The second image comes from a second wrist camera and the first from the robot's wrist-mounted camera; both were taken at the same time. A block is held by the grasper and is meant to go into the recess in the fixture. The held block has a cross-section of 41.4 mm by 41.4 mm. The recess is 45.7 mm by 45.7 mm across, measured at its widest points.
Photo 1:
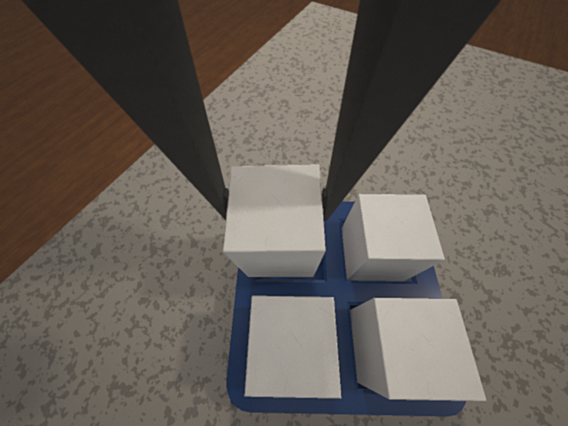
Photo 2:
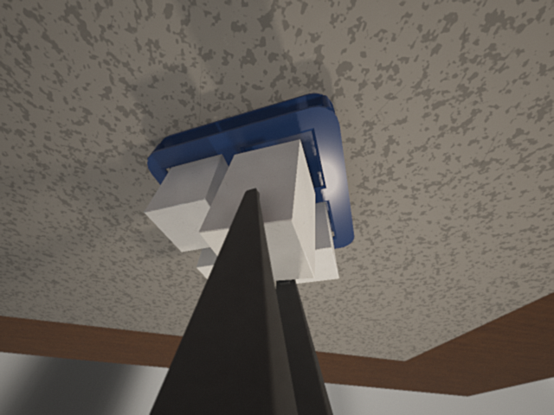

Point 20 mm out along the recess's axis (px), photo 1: (291, 237)
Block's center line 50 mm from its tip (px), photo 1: (276, 216)
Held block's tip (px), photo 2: (276, 175)
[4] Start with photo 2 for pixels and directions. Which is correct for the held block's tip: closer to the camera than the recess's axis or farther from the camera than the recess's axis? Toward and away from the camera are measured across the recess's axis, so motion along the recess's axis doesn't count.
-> Closer
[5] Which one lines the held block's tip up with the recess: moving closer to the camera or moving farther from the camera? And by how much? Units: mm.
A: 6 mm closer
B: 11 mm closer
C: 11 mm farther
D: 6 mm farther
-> D
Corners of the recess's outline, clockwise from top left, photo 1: (261, 219), (320, 220), (324, 279), (257, 278)
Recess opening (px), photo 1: (291, 247)
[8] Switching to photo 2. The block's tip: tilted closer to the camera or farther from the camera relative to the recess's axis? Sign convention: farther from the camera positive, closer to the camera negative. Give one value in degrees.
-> 0
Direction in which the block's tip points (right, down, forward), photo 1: [0.03, 0.40, 0.92]
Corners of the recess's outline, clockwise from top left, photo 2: (243, 149), (311, 131), (323, 187), (265, 199)
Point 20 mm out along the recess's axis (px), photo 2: (285, 187)
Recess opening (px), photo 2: (285, 169)
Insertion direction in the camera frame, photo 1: [0.00, 0.47, 0.88]
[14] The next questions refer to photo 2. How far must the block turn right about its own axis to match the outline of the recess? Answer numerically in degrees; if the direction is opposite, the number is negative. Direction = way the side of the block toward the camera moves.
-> 1
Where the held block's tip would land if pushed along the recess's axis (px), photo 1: (281, 252)
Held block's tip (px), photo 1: (280, 245)
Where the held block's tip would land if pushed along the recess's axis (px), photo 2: (277, 162)
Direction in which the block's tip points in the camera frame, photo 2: [0.12, -0.68, 0.72]
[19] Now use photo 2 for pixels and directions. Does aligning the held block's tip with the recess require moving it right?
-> Yes
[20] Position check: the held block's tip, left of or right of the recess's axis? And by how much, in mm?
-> Left, 6 mm
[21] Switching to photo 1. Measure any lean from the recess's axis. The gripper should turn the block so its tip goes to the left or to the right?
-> So the tip goes to the left.
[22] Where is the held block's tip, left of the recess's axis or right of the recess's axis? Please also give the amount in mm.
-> Left, 7 mm
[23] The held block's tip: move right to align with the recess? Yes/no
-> Yes
